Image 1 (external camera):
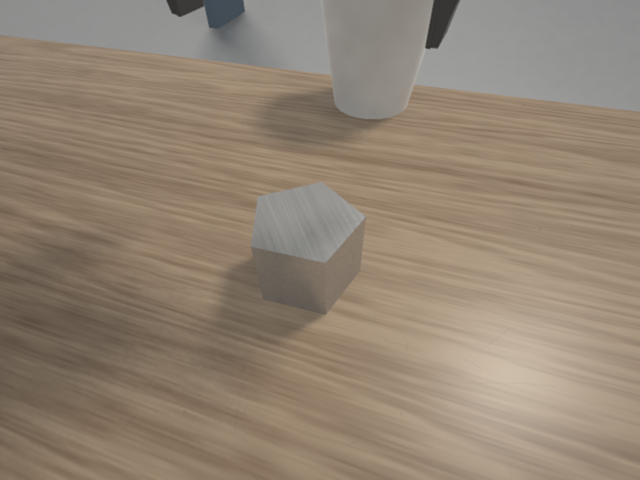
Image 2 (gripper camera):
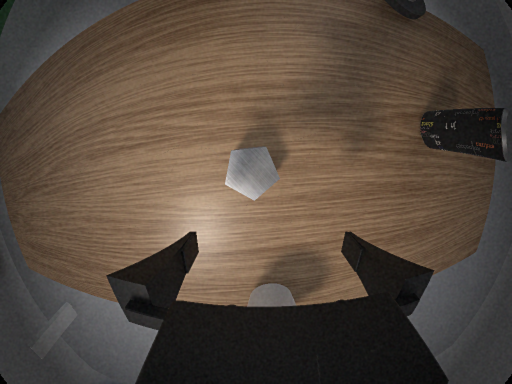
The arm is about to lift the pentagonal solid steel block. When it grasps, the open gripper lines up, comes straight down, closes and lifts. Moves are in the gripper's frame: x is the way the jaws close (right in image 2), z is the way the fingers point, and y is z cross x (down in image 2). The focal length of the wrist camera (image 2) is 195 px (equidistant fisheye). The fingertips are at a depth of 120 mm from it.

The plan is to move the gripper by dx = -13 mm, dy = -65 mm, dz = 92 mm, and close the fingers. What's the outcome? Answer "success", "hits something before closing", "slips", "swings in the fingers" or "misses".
slips

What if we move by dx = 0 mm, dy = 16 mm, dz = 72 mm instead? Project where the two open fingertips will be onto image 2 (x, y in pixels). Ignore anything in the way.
[219, 220] and [313, 221]

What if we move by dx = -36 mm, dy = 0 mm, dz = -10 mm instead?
[142, 244] and [293, 252]

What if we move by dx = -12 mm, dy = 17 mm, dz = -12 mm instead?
[178, 271] and [327, 273]

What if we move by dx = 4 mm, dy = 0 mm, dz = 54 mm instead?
[218, 212] and [324, 213]
